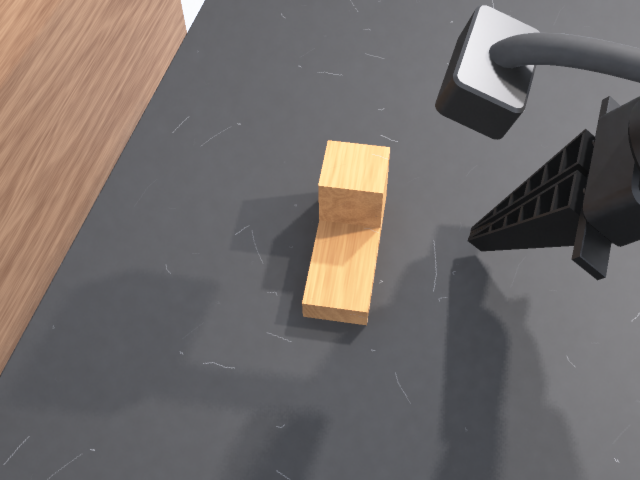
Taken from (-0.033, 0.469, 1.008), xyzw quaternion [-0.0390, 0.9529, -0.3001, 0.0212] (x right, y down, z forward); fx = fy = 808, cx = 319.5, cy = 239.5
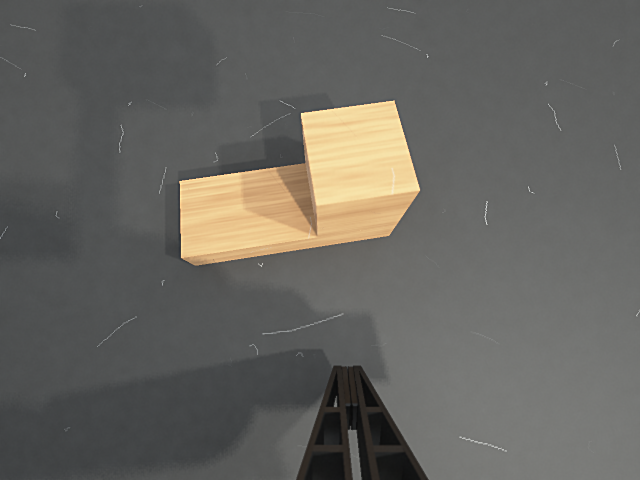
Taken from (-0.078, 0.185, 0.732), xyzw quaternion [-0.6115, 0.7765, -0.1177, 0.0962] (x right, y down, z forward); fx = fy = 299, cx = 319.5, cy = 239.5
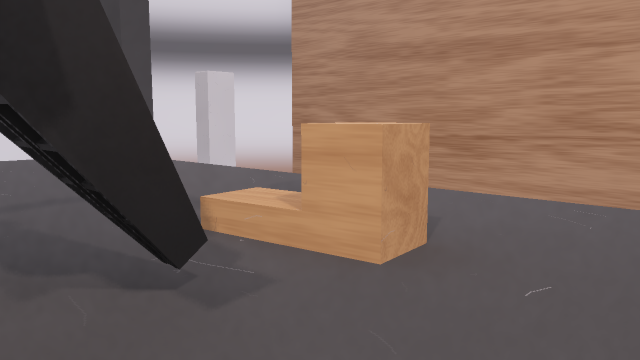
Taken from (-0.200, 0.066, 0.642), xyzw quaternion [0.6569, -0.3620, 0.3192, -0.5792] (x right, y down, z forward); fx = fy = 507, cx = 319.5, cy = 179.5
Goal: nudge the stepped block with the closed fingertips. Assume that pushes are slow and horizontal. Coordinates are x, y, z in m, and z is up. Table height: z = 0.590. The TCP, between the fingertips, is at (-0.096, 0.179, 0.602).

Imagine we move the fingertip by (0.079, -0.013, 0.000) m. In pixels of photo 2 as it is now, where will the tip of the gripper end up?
(330, 195)

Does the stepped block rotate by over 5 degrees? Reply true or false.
true
